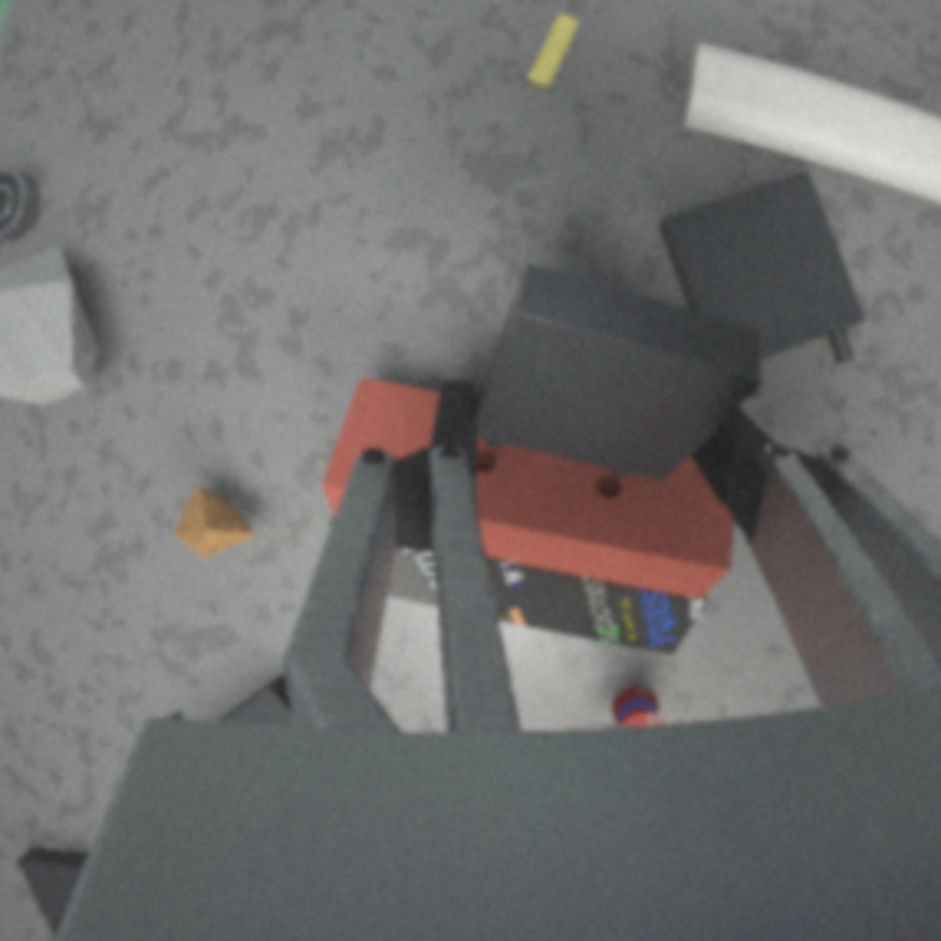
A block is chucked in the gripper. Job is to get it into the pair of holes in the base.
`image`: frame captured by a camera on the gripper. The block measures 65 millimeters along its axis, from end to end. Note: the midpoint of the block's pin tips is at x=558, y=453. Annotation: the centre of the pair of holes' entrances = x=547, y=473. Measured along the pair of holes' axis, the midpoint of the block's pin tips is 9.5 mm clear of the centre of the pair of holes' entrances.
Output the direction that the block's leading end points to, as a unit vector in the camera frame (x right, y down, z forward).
[-0.17, 0.46, 0.87]
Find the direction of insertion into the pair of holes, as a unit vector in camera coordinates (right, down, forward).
[0.00, 0.51, 0.86]
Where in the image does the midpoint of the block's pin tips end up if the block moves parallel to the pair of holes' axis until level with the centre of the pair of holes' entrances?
x=554, y=469
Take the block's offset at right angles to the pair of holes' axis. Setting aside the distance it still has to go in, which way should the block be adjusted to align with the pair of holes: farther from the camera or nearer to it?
Nearer
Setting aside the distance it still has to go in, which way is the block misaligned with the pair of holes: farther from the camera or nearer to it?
Farther
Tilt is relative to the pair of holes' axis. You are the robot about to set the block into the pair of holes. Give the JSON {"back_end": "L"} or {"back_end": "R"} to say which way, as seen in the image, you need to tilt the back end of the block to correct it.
{"back_end": "L"}
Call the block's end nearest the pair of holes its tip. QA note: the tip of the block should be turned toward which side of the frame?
Right
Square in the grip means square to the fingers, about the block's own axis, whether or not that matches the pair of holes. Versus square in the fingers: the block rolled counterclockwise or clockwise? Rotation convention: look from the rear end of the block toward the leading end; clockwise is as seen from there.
Clockwise
